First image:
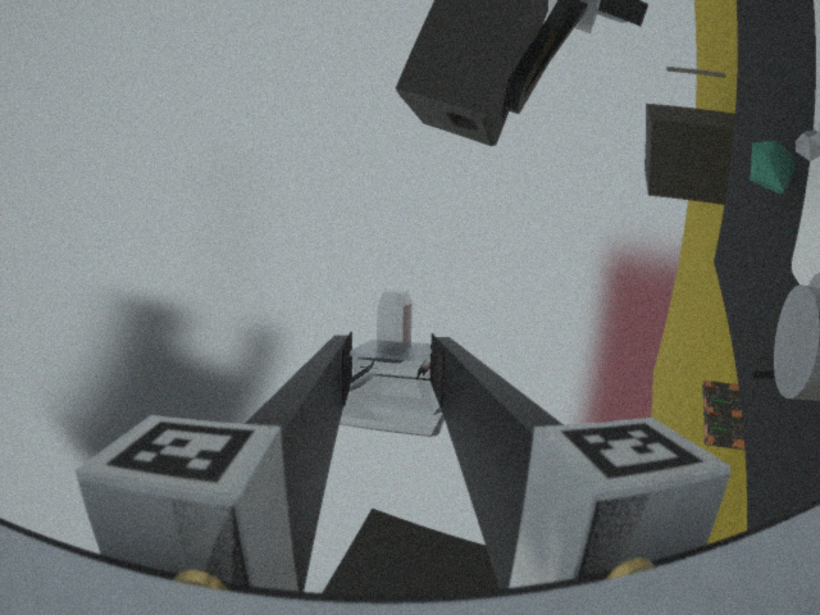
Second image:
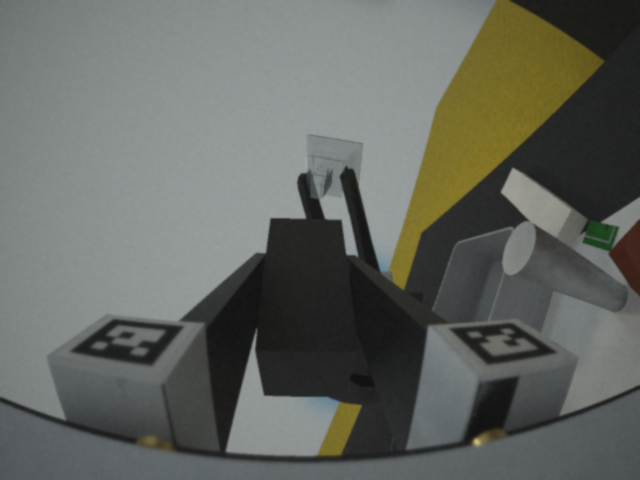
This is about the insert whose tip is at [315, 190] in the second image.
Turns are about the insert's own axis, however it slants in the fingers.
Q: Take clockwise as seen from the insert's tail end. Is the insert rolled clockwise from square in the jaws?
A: No
